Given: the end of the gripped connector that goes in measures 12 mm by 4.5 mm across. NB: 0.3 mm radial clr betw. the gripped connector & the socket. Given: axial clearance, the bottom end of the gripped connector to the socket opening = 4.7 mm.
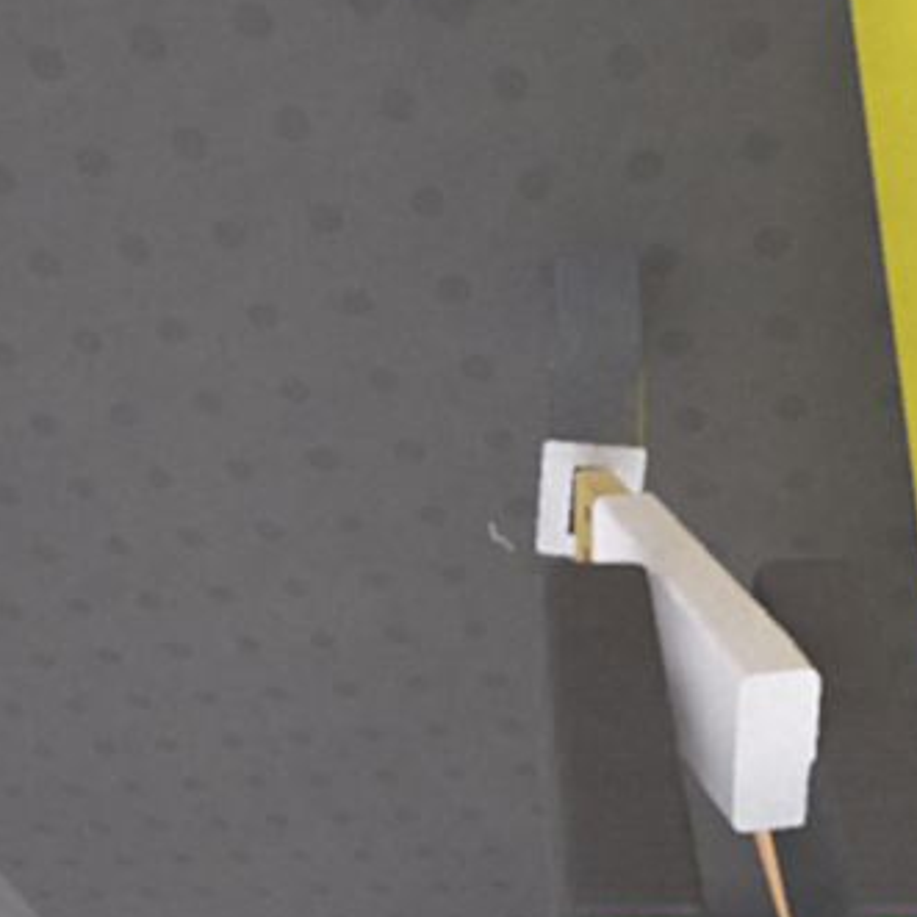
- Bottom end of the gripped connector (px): (592, 515)
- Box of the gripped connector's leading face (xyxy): [573, 467, 611, 563]
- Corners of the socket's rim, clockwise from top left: (572, 465), (613, 468), (605, 538), (566, 535)
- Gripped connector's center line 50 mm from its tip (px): (765, 738)
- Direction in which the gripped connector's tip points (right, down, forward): [-0.16, -0.22, 0.96]
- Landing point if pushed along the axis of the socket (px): (592, 488)
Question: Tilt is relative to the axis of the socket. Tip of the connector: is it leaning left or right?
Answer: Left.
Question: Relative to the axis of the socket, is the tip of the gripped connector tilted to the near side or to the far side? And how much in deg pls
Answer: Far side, 24.7°
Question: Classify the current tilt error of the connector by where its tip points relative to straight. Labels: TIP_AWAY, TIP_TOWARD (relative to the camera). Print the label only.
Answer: TIP_AWAY
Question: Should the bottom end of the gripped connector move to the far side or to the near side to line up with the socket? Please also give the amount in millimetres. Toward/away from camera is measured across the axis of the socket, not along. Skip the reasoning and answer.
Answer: Far side, 2.6 mm
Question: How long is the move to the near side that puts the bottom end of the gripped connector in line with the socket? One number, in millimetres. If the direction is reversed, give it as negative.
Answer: -2.6
